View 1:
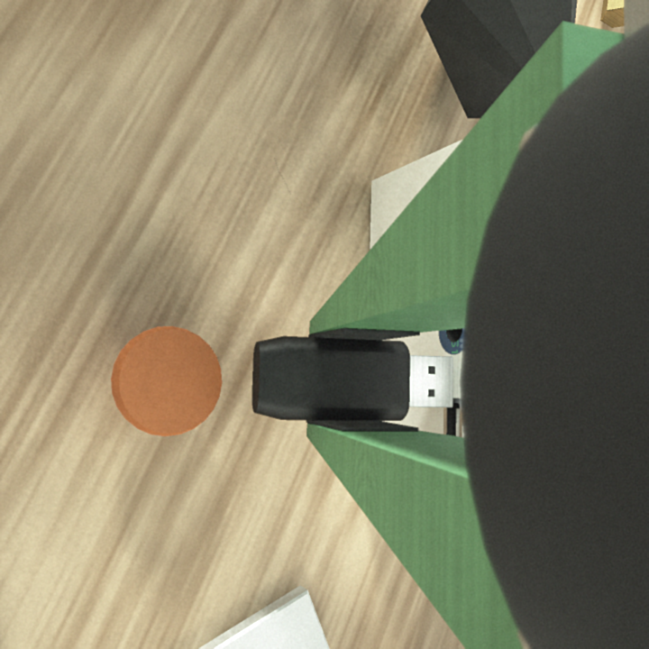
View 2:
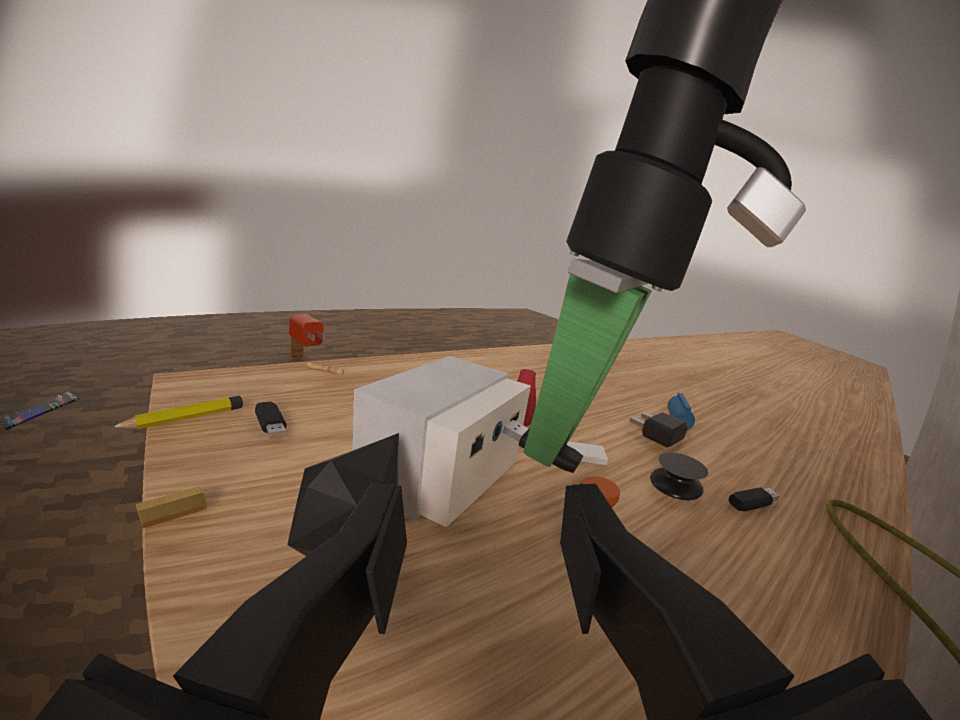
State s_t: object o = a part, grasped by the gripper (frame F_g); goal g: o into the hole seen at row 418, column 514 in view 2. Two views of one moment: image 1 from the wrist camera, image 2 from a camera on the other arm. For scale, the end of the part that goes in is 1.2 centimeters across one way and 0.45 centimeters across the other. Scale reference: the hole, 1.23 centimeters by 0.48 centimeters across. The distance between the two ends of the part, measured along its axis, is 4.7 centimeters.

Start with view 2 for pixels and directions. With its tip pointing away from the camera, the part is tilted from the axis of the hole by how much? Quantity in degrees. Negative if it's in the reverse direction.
-5
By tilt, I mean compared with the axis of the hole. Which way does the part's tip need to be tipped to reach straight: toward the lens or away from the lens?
Away from the lens, by 5°.
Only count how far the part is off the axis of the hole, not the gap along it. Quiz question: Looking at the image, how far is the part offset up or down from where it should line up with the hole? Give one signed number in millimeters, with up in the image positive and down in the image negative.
-5.7 mm
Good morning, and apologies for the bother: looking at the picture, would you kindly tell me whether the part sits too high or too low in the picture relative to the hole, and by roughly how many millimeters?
Too low, by 5.7 mm
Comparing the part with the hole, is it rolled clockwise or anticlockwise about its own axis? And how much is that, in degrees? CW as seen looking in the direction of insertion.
0°
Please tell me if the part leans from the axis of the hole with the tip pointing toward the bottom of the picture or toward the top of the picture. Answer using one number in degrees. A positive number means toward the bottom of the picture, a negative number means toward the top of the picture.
-10
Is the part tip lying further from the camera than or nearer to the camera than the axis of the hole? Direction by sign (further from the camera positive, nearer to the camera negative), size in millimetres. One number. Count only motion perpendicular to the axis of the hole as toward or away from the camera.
-9.5
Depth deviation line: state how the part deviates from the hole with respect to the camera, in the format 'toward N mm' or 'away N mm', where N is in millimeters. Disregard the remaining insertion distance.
toward 9.5 mm
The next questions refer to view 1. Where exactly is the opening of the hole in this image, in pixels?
(452, 428)
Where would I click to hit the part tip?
(449, 382)
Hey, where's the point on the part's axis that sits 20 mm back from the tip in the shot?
(370, 380)
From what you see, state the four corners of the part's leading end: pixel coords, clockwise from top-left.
(445, 357), (453, 356), (453, 407), (444, 406)
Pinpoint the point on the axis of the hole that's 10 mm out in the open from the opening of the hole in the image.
(418, 429)
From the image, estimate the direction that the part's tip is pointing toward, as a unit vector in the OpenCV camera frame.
[0.95, 0.05, 0.29]
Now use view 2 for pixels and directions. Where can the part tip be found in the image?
(507, 425)
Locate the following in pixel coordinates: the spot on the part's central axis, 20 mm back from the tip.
(537, 442)
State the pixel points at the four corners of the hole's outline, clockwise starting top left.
(510, 417), (519, 411), (517, 418), (509, 425)
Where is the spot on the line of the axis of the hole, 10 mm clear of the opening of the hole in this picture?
(529, 423)
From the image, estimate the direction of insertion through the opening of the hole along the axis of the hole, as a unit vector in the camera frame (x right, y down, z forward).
[-0.87, -0.25, 0.41]
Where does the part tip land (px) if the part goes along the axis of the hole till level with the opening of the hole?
(506, 425)
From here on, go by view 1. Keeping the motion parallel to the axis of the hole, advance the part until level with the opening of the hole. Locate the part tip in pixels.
(450, 382)
